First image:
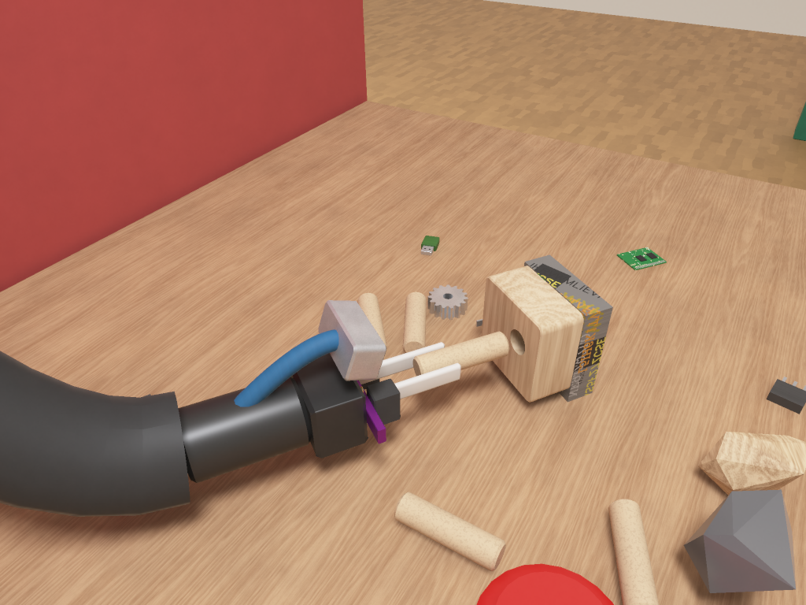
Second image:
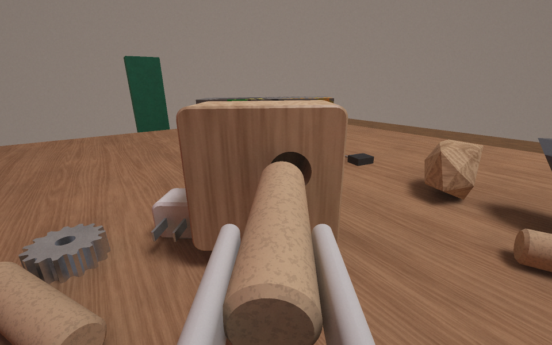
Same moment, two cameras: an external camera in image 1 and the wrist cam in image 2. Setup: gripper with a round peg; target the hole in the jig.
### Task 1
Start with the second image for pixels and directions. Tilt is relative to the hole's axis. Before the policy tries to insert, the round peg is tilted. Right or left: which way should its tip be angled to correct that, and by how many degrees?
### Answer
Left, 3 degrees
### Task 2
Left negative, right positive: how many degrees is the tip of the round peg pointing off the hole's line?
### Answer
3°
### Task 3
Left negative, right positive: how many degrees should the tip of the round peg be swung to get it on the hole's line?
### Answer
-3°
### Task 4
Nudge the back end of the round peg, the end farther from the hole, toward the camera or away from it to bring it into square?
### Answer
Toward the camera
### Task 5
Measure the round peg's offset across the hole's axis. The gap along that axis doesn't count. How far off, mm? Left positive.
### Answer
4.2 mm
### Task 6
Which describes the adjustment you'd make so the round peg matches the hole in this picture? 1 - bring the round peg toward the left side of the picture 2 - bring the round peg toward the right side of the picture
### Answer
2
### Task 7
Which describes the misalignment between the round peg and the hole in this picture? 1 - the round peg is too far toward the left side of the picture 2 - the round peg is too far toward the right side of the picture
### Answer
1
